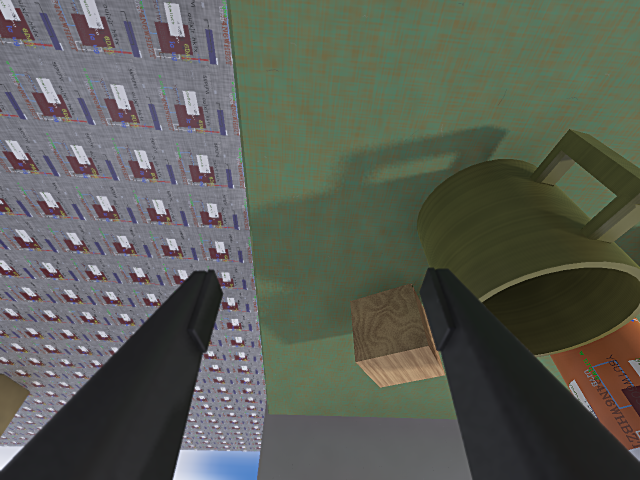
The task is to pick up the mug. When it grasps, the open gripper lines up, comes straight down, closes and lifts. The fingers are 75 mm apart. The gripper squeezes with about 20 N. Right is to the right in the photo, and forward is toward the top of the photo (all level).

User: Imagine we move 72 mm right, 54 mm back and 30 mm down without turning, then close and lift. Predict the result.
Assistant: It's held firmly, and lifts cleanly.
